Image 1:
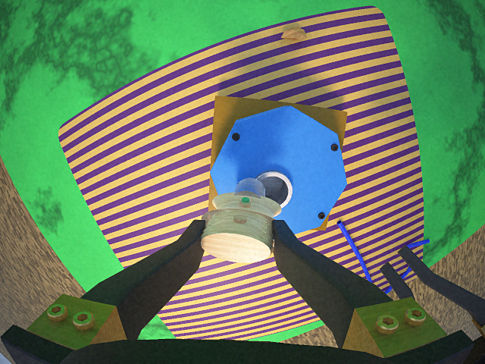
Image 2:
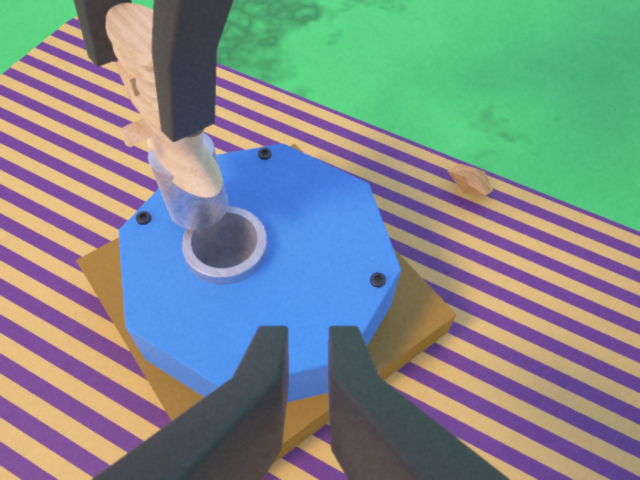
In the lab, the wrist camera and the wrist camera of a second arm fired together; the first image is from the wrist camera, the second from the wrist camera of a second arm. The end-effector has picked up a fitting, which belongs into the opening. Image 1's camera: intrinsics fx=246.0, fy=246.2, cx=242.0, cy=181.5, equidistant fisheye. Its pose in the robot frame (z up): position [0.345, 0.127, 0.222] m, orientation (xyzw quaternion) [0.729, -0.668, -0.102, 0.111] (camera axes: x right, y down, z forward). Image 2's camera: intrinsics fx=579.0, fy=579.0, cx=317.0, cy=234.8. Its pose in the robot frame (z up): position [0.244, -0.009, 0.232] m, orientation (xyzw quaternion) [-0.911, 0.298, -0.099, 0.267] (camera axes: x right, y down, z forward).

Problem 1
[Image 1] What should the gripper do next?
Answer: Swing the fitting's back end 6.7° to the right, pivoting on its tip. Shift the fitting 15.4 mm to the right and 4.3 mm away from the viewer. Then slide it straight in.
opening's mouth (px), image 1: [272, 192]
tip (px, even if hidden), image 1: [250, 192]
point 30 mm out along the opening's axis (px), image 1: [277, 208]
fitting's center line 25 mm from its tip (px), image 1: [246, 205]
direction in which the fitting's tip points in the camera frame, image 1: [0.12, -0.29, 0.95]
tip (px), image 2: [199, 207]
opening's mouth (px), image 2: [224, 239]
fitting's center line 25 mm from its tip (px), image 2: [183, 159]
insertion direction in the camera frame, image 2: [-0.02, 0.55, 0.84]
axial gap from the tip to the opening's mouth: 2.2 mm
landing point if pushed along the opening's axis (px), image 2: [200, 211]
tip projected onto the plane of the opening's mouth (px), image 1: [250, 191]
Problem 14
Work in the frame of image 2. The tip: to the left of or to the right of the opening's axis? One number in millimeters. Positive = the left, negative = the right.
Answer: 6.1
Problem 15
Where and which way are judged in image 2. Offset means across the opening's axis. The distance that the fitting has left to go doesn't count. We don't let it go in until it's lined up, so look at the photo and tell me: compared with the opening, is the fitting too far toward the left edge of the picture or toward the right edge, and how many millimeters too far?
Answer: Toward the left edge, 6.1 mm
